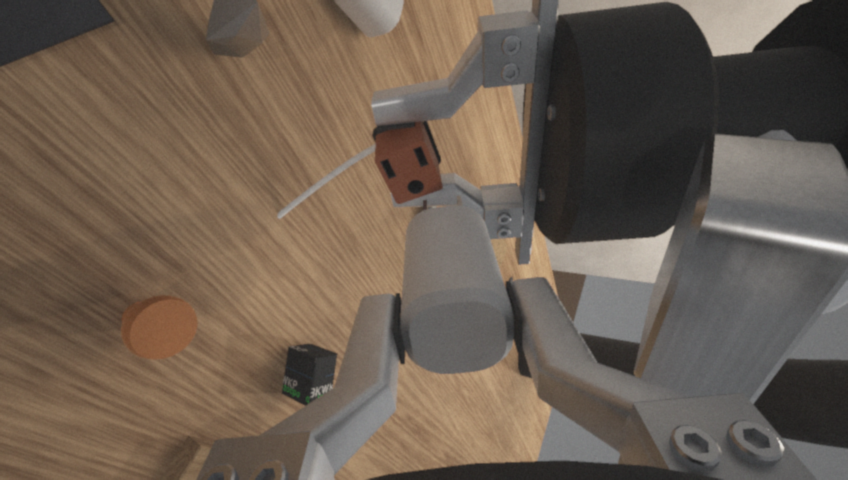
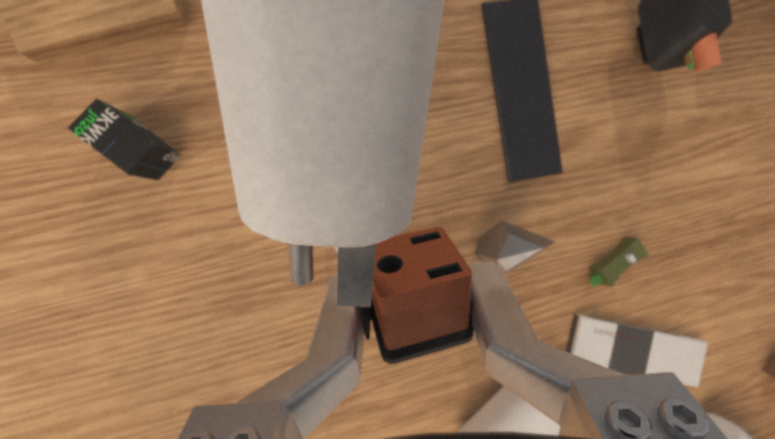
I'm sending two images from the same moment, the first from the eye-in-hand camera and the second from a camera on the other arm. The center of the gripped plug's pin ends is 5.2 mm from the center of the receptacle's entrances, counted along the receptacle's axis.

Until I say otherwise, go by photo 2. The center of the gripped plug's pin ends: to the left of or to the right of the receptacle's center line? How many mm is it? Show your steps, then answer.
Leading end at (331, 280), receptacle at (413, 258)
Gap along the axis ≈ 5.2 mm
Pushed straight in, it lands at (335, 297)
Its miss has a component of 82.9 px to the left
Scale that way ≈ 4.43 px/mm
Offset = 82.9 / 4.43 = 18.7 mm
=> 18.7 mm left
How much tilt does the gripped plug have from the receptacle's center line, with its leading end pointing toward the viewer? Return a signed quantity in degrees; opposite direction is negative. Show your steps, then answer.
If it were straight, the gripped plug would be seen about 47° from end-on
It's seen about 47° from end-on
Its back end leans 47 - 47 = 0°
=> 0
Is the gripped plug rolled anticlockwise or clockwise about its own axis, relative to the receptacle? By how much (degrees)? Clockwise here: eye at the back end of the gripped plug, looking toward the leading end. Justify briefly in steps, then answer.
Across its leading end, its midline runs from (290, 278) to (370, 282)
Matched to the receptacle, that would run from (289, 284) to (370, 276)
So it's rolled about 13° clockwise
=> 13° clockwise
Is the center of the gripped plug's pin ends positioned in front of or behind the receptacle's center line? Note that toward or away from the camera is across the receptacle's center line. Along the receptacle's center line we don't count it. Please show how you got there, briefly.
Photo 2: leading end at (331, 280), receptacle at (413, 258)
Photo 1: leading end at (443, 216), receptacle at (409, 174)
Let g be the gap along the axis, d the offset away from photo 2's camera, and s the offset to the right in photo 2
s ≈ -18.7 mm
In photo 2 it looks -3.6 mm out along the axis: 0.75 g + 0.66 d + 0.1 s = -3.6
In photo 1 it looks 11.9 mm across the axis (right is positive): -0.98 d - 0.2 s = 11.9
Solving: g = 5.0 mm, d = -8.3 mm
=> in front
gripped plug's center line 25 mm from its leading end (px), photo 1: (448, 251)
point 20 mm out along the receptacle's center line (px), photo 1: (412, 206)
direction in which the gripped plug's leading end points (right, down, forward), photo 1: [-0.01, -0.52, 0.85]
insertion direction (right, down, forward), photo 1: [-0.07, -0.66, 0.74]
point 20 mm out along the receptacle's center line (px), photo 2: (408, 184)
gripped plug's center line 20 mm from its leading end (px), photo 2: (330, 195)
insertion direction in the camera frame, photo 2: [0.09, 0.81, 0.58]
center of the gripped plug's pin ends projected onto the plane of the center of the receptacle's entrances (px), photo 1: (442, 208)
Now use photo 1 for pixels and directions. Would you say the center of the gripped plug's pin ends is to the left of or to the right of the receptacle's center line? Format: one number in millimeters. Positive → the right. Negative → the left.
10.7
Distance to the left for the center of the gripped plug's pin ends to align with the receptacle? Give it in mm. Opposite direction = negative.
10.7
